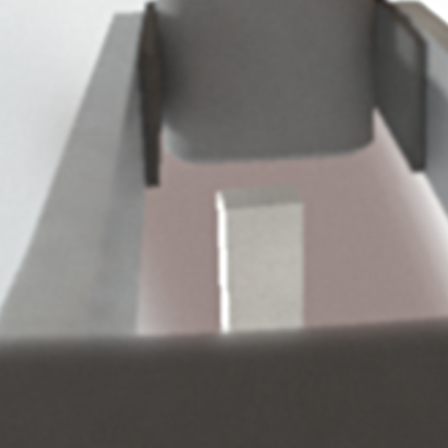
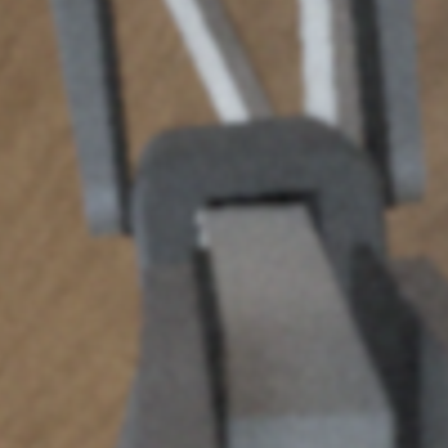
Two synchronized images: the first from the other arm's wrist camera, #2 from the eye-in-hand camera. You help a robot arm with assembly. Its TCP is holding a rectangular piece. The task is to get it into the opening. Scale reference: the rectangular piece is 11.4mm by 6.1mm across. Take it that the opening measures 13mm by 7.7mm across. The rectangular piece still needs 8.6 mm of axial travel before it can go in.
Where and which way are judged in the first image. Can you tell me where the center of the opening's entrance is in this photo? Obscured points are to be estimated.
[273, 139]

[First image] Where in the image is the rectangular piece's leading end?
[260, 196]

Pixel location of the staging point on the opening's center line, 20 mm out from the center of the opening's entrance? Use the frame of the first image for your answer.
[275, 265]

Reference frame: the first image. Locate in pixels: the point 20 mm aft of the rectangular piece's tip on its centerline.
[262, 312]

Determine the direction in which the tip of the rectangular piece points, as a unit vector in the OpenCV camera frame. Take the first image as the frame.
[-0.04, -0.95, -0.32]

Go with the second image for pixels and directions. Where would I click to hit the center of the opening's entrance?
[266, 226]

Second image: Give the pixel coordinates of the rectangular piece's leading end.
[252, 235]

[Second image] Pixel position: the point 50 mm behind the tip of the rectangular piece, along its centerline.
[284, 357]

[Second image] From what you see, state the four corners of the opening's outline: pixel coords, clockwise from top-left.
[207, 199], [319, 187], [325, 253], [213, 265]

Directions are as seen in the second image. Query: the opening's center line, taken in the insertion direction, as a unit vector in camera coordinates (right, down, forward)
[0.02, -0.15, 0.99]

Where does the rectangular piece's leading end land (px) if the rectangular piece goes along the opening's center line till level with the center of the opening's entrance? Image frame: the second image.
[248, 225]

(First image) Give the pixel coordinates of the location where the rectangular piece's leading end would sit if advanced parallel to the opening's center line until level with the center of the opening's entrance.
[258, 141]

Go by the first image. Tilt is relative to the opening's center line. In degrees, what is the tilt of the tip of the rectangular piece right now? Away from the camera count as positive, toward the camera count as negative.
-4°

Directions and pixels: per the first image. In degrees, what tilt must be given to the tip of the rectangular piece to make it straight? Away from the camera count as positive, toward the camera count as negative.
+4°

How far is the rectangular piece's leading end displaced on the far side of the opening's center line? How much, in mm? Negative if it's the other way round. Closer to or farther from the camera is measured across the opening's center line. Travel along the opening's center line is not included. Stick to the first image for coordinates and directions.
-0.4

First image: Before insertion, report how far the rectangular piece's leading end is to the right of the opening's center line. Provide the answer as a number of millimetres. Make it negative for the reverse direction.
-2.0

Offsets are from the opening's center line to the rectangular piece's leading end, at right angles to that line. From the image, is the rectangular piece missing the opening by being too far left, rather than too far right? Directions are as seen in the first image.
Yes
